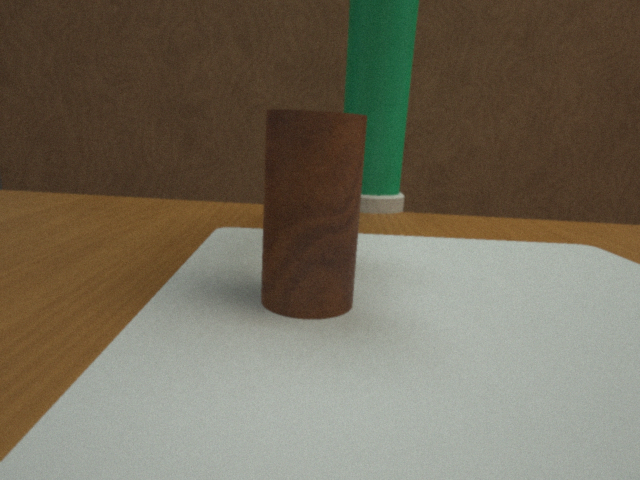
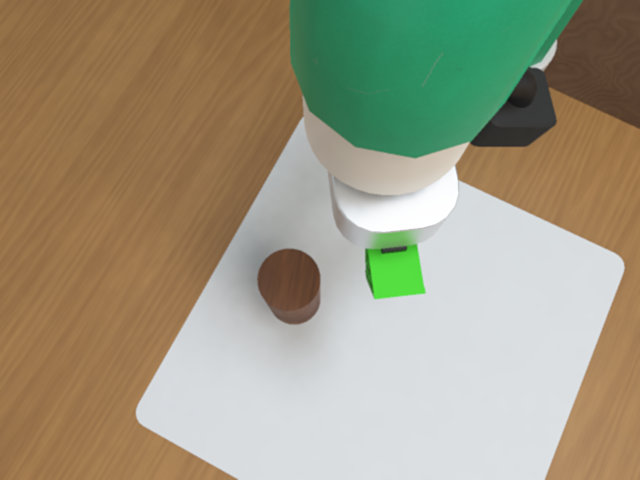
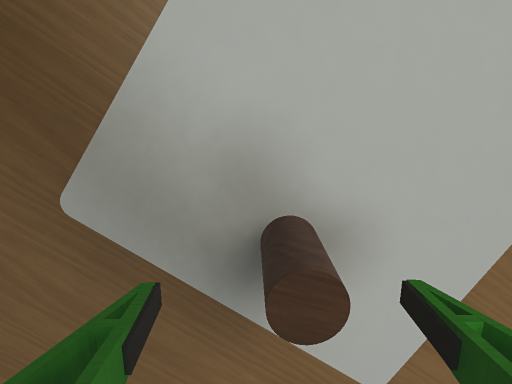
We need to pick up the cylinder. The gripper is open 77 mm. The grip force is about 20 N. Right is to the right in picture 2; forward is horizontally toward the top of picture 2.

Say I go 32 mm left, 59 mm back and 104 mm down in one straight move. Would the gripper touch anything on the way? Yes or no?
Yes
